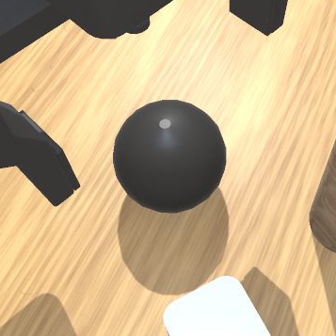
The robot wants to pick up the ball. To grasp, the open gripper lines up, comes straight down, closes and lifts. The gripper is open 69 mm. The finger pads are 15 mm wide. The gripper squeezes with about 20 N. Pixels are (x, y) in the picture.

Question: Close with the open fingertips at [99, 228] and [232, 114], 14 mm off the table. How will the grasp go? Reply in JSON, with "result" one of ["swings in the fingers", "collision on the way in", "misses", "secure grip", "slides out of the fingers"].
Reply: {"result": "secure grip"}
